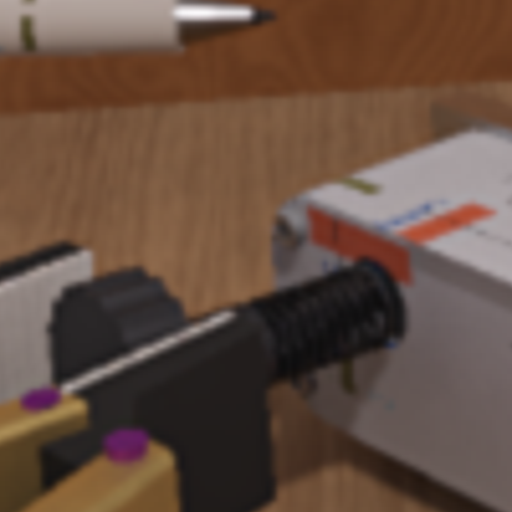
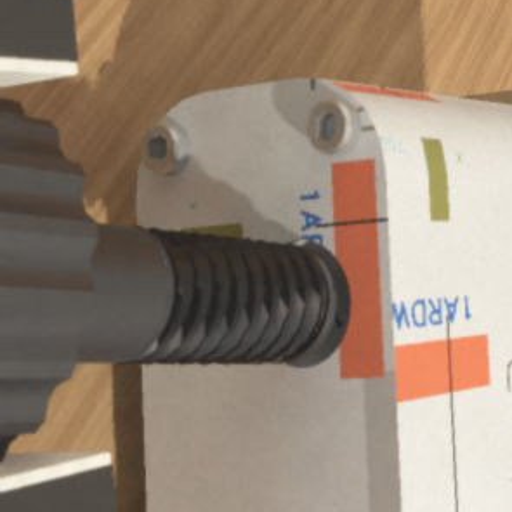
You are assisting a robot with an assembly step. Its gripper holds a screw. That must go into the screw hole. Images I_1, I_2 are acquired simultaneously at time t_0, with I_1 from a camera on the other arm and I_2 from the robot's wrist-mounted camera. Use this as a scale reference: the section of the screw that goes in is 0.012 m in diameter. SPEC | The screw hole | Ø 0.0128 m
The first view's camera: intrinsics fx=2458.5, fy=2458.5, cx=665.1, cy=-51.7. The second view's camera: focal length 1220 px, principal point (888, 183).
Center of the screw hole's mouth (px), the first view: (376, 302)
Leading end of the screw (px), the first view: (371, 305)
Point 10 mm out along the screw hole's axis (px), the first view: (316, 327)
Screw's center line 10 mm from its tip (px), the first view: (307, 327)
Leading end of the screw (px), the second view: (294, 304)
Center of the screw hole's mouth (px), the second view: (301, 303)
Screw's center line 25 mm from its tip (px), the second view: (42, 290)
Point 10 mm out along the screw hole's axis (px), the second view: (213, 310)
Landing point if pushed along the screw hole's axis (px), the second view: (300, 303)
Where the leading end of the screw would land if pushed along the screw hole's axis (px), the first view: (376, 303)
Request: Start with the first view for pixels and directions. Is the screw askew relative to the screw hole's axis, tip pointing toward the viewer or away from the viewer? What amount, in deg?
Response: Toward, 5°
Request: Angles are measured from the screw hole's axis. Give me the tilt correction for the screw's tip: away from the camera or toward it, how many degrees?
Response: Away from the camera, 5°
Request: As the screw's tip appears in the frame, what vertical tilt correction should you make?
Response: Tip tilted up
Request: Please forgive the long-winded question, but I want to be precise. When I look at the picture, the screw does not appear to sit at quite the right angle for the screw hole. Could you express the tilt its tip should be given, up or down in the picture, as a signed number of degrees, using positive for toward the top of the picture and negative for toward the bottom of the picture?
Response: +4°
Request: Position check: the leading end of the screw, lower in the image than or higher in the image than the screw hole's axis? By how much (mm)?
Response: Lower, 0.1 mm
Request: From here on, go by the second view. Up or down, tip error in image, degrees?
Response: Down 6°
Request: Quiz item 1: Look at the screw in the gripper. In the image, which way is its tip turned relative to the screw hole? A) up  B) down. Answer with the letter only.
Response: B
